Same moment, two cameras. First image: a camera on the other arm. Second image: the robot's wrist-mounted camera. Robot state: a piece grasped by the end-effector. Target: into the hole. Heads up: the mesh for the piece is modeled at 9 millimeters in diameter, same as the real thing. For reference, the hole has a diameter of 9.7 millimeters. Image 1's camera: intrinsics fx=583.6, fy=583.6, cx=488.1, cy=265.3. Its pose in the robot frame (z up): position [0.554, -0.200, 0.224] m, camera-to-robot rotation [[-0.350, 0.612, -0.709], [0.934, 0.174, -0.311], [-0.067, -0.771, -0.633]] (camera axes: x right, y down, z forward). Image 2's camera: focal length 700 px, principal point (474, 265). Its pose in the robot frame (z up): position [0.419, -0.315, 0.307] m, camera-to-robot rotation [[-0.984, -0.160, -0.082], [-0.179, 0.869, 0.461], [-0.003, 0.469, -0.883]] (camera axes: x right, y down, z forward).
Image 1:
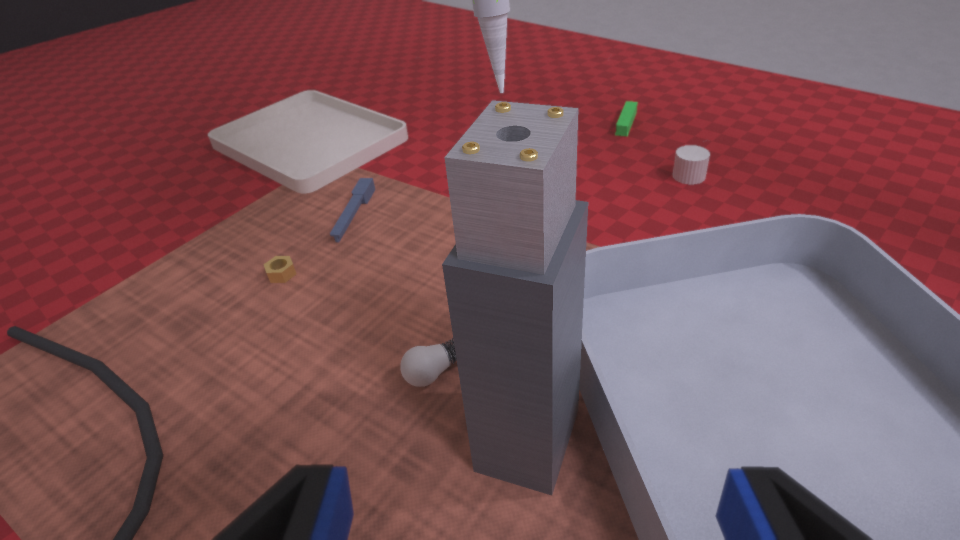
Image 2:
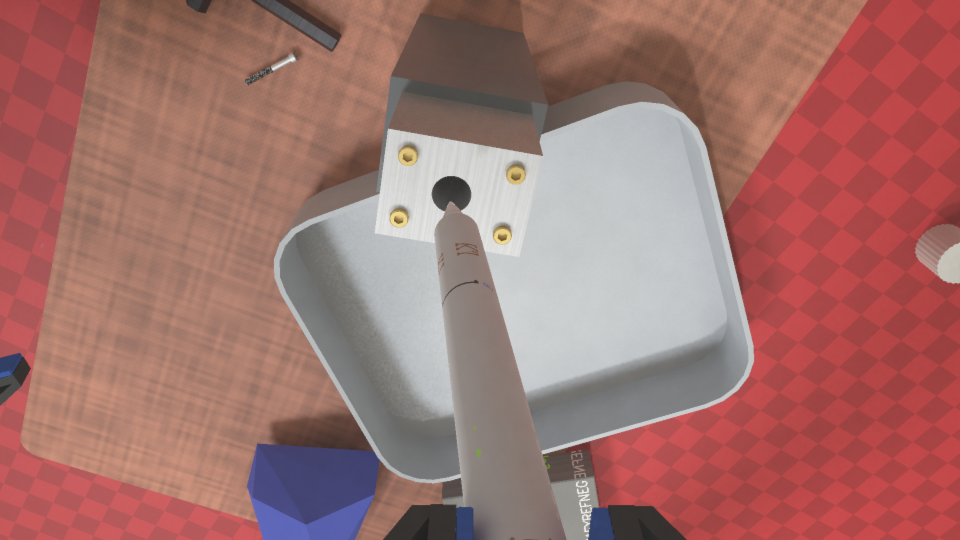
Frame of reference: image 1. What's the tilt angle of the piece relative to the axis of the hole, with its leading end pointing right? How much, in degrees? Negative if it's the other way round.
4
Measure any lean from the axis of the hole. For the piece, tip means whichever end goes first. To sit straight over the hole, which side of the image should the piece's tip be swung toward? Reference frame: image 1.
Left
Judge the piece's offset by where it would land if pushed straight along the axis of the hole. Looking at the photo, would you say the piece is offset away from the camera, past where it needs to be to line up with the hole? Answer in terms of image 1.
Yes
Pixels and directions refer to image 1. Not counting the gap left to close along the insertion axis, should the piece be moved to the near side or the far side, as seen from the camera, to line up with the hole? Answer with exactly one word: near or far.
near
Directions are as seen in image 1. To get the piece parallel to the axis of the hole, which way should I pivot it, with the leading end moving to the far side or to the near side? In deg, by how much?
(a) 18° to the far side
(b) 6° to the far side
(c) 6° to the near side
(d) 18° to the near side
b
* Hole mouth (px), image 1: (513, 133)
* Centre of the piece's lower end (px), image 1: (501, 92)
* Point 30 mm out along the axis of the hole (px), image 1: (508, 22)
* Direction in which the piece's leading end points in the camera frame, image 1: [0.13, 0.83, 0.54]
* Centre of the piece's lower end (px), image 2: (450, 203)
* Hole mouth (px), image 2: (451, 194)
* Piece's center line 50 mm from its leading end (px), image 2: (469, 299)
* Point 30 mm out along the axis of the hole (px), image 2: (446, 250)
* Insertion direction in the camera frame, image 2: [0.00, -0.47, 0.88]
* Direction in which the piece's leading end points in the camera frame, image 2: [-0.09, -0.39, 0.92]
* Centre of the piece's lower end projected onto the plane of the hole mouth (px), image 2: (452, 184)
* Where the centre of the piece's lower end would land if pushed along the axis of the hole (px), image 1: (504, 133)
